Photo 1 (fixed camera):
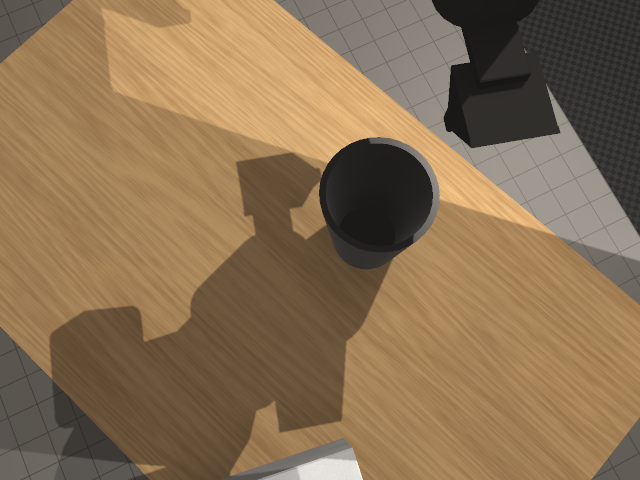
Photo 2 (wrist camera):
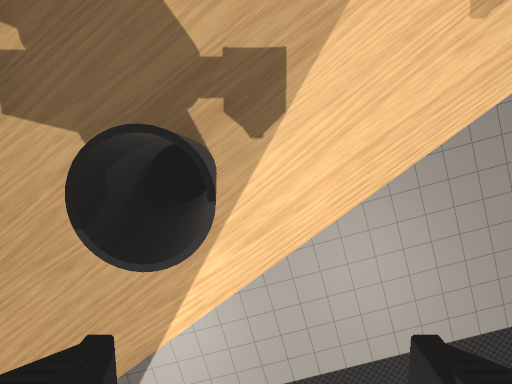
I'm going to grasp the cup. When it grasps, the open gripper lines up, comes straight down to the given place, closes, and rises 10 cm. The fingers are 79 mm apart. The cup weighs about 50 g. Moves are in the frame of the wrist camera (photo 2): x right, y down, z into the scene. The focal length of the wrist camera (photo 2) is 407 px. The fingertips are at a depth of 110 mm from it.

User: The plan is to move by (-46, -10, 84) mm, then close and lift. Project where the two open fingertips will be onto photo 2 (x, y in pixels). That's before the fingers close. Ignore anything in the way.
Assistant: (79, 269) and (245, 269)

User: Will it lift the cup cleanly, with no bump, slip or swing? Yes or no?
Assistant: No
